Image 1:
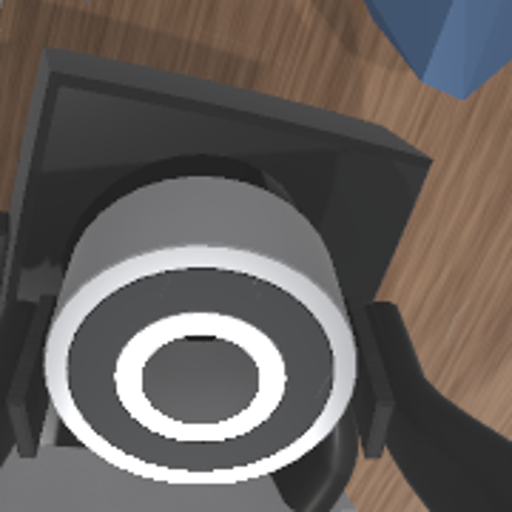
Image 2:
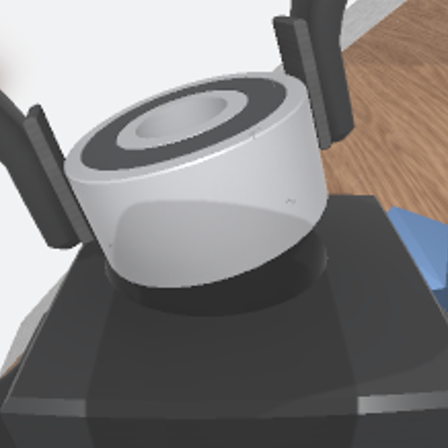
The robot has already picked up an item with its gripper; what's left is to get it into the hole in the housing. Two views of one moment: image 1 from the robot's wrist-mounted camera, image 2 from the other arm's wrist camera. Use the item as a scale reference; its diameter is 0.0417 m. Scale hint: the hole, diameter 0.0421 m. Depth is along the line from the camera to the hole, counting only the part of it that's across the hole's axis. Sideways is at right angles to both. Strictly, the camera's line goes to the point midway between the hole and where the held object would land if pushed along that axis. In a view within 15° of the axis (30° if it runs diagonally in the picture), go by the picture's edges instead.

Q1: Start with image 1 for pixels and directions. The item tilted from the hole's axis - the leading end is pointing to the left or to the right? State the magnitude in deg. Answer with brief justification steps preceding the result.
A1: Leading end at (200, 301)
10 mm back along its center line: (200, 341)
If it were straight, that would be at (219, 338)
The difference has a component of 17.8 px to the left
At about 7.05 px/mm, that's 17.8 / 7.05 = 2.5 mm
Its back end leans asin(2.5 / 10) = 14° that way, so its leading end points to the right
Final answer: Right, 14°
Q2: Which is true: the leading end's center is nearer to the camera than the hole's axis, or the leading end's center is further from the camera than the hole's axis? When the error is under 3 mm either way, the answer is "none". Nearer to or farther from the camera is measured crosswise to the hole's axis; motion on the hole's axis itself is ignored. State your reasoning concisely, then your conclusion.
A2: Image 1: leading end at (200, 301), hole at (188, 275)
Image 2: leading end at (213, 211), hole at (215, 250)
Let g be the gap along the axis, d the offset away from image 1's camera, and s the offset to the right in image 1
s ≈ 0.0 mm
In image 1 it looks 4.3 mm out along the axis: 0.55 g + 0.84 d = 4.3
In image 2 it looks 7.1 mm out along the axis: 0.87 g - 0.4 d + 0.28 s = 7.1
Solving: g = 8.1 mm, d = -0.2 mm
Final answer: none
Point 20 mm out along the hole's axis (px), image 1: (223, 346)
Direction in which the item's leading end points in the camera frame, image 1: [0.00, -0.54, 0.84]
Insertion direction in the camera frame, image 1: [-0.26, -0.50, 0.83]
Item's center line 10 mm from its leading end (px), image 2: (196, 163)
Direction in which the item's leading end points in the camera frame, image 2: [0.25, 0.74, 0.62]
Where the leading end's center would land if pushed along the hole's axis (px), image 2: (215, 249)
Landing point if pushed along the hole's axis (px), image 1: (187, 275)
